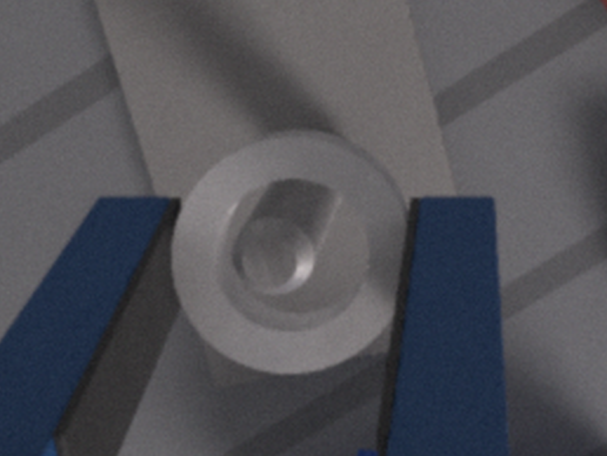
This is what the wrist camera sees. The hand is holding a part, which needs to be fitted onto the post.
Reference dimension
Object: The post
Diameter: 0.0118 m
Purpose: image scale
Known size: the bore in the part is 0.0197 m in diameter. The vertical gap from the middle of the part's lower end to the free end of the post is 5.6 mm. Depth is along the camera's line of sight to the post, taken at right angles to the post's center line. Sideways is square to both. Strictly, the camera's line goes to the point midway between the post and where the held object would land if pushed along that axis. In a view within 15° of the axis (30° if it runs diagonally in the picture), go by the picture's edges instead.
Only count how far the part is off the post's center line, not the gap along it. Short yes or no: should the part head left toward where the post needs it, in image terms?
Yes
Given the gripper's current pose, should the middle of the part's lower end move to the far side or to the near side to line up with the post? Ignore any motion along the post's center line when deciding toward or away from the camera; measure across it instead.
Far side
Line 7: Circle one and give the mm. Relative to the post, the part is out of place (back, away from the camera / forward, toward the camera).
Forward, toward the camera, 7.5 mm
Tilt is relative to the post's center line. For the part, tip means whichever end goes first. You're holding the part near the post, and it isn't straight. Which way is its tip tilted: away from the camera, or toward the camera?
away
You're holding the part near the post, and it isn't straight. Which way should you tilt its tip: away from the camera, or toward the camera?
toward
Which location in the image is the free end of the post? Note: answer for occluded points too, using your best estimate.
(269,262)
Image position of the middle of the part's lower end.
(300,241)
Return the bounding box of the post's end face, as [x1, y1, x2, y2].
[242, 236, 297, 287]
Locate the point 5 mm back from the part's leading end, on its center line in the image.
(295,249)
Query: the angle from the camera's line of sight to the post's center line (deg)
27 degrees
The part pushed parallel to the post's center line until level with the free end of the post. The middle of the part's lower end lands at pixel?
(307,224)
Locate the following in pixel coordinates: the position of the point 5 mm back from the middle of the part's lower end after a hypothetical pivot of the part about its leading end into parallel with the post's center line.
(292,256)
